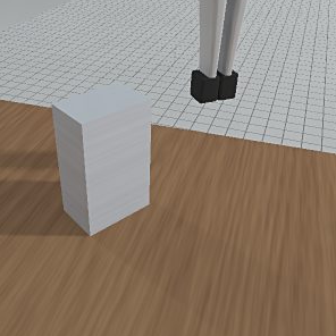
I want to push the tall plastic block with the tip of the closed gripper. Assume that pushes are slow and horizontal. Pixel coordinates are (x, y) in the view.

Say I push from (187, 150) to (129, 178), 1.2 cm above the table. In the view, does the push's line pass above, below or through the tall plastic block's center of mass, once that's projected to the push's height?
Through it

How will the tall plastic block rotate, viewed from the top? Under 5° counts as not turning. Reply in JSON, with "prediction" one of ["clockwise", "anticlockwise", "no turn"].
{"prediction": "no turn"}
